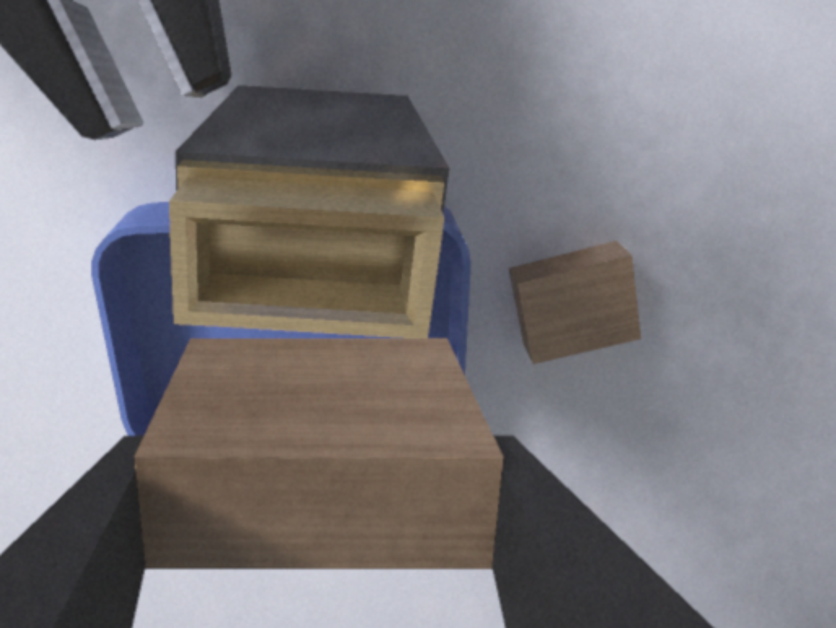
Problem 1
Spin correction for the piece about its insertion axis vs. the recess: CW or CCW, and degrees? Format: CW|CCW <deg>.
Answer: CW 3
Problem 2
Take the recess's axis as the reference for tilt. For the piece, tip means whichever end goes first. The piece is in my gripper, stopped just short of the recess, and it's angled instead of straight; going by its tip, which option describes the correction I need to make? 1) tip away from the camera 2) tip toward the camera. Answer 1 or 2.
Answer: 2
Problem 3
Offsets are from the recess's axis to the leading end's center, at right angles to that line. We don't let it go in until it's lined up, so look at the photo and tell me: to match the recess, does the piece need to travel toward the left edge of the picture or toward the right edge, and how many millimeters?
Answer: Toward the left edge, 4 mm
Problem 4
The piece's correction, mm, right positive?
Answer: -4 mm
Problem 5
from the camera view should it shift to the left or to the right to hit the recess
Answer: to the left
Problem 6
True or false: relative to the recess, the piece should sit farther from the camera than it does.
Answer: False
